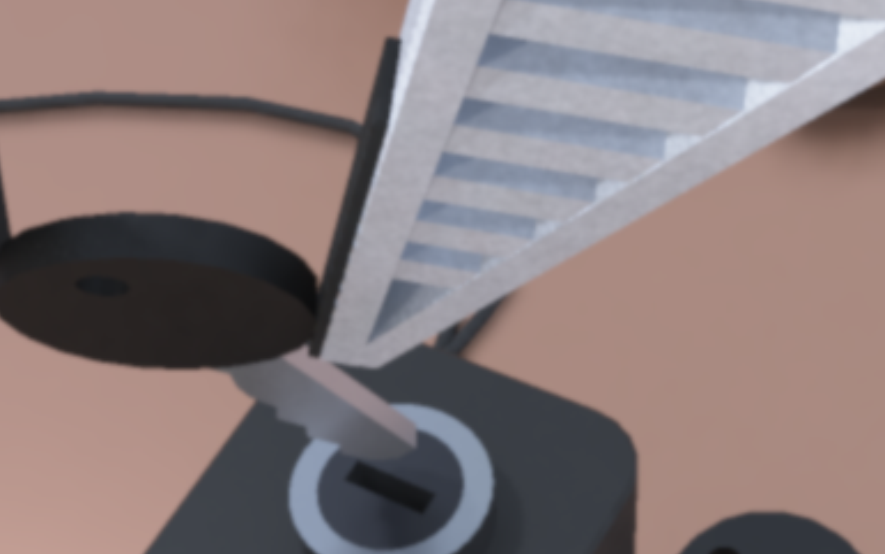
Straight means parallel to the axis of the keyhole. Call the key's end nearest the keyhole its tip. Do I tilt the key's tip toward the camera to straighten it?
Yes.

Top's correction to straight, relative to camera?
14° away from the camera.

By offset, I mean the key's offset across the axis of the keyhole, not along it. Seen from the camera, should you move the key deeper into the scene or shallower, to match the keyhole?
Shallower

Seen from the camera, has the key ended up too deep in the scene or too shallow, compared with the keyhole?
Too deep

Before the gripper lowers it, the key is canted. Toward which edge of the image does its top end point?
Left

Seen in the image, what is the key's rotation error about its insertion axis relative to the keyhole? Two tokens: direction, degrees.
anticlockwise 23
